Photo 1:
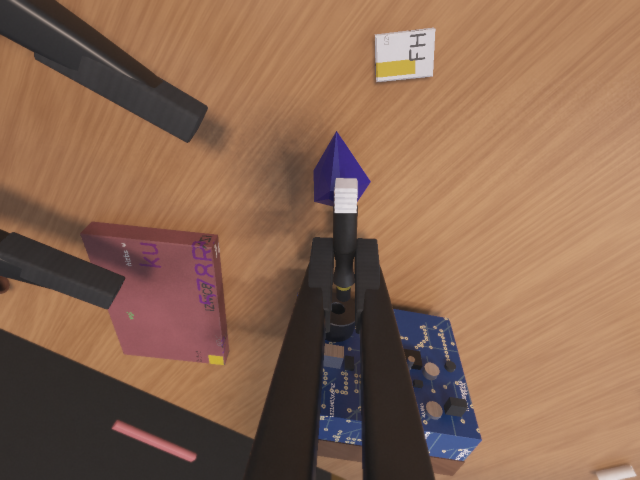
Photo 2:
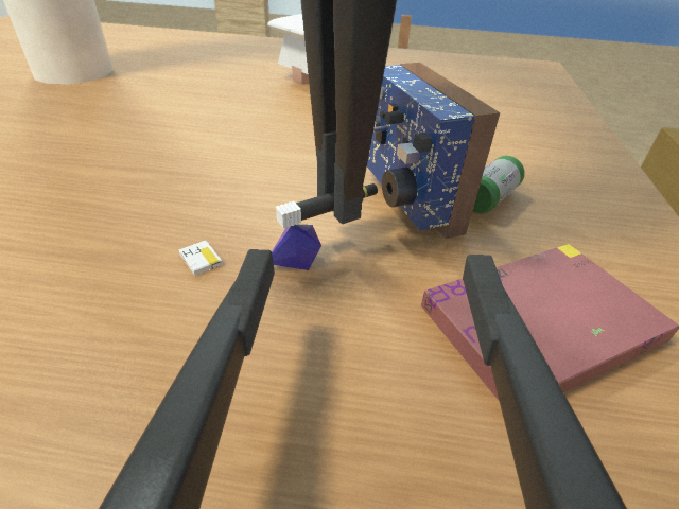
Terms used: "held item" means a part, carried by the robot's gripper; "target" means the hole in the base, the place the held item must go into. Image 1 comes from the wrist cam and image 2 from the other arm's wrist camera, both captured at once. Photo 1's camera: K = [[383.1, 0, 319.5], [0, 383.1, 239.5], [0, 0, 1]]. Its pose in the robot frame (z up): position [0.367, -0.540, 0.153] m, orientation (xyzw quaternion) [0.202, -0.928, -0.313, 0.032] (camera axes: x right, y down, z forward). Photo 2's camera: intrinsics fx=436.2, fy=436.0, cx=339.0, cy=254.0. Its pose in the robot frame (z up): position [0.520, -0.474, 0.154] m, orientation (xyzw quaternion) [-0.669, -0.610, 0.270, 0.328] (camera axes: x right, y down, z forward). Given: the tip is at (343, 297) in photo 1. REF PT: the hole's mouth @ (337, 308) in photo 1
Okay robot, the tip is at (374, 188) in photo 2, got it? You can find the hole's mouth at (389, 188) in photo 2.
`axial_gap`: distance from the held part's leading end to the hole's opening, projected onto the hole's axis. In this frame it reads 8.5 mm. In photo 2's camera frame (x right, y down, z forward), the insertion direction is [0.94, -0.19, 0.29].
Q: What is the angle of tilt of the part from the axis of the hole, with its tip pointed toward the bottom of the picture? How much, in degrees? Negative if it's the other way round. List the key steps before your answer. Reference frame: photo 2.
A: Tip at (374, 188)
50 mm back along its center line: (292, 213)
If it were straight, that would be at (286, 203)
The difference has a component of 11.2 px toward the bottom of the picture
At about 1.97 px/mm, that's 11.2 / 1.97 = 5.7 mm
Its rear end leans asin(5.7 / 50) = 7° that way, so its tip points toward the top of the picture
So: -7
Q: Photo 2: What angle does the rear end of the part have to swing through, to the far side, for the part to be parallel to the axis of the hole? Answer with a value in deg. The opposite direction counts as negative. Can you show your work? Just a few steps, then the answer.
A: If it were straight, the part would be seen about 67° from end-on
It's seen about 59° from end-on
Its rear end leans 67 - 59 = 8° to the near side, so its tip points to the far side
So: +8
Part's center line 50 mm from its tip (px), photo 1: (345, 200)
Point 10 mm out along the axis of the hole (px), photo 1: (341, 293)
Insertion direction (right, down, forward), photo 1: [-0.17, 0.79, 0.59]
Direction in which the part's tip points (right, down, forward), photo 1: [0.02, 0.81, 0.58]
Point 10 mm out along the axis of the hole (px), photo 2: (372, 191)
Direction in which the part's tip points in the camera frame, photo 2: [0.86, -0.31, 0.41]
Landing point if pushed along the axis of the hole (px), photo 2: (388, 186)
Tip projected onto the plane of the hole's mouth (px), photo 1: (339, 309)
